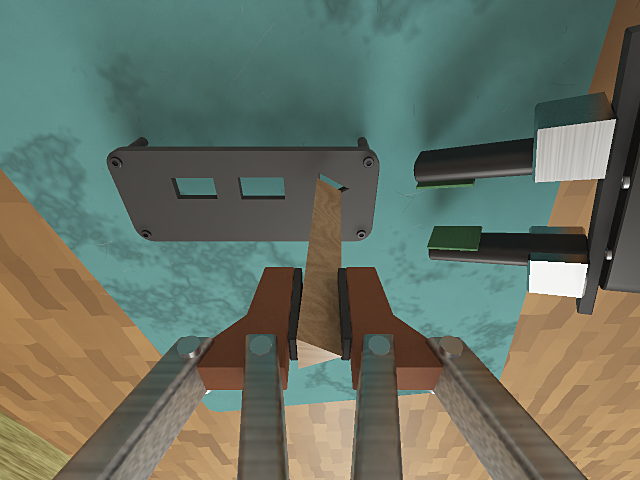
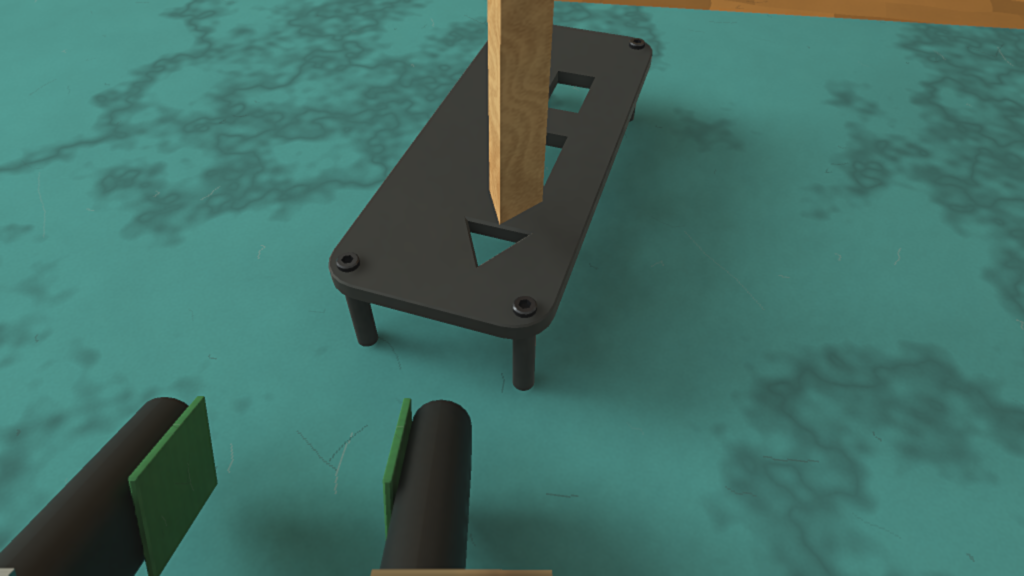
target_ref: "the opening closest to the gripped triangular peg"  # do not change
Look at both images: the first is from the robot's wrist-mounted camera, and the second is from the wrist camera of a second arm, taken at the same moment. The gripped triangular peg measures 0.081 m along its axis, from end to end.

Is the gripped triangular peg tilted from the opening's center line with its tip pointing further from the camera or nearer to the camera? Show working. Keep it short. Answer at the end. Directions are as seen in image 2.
If it were straight, the gripped triangular peg would be seen about 49° from end-on
It's seen about 52° from end-on
Its tail end leans 52 - 49 = 3° further from the camera, so its tip points nearer to the camera
=> nearer
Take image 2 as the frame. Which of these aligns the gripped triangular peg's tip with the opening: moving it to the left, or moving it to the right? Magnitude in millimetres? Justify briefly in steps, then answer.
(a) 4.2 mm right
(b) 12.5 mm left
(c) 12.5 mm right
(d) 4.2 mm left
Tip at (510, 204), opening at (491, 238)
Gap along the axis ≈ 9.0 mm
Pushed straight in, it lands at (510, 235)
Its miss has a component of 19.0 px to the right
Scale that way ≈ 4.5 px/mm
Offset = 19.0 / 4.5 = 4.2 mm
=> d
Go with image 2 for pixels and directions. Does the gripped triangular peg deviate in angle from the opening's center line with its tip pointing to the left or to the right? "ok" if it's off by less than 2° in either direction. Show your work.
Tip at (510, 204)
30 mm back along its center line: (512, 73)
If it were straight, that would be at (509, 76)
The difference has a component of 3.0 px to the right
At about 5.55 px/mm, that's 3.0 / 5.55 = 0.5 mm
Its tail end leans asin(0.5 / 30) = 1° that way, so its tip points to the left
=> ok
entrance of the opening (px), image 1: (329, 188)
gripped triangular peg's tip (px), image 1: (325, 190)
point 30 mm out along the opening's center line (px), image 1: (330, 224)
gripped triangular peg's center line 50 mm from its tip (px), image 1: (319, 266)
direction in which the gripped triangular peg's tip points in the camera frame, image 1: [0.05, -0.60, 0.80]
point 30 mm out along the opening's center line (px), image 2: (487, 122)
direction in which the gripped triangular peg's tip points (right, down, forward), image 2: [-0.01, 0.71, 0.71]
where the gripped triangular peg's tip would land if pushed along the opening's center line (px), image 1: (324, 181)
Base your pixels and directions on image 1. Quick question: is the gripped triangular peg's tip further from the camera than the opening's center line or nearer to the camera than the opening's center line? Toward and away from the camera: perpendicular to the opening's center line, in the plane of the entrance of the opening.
nearer
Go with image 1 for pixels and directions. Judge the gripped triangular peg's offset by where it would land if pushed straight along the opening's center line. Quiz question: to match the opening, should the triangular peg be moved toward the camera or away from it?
Away from it
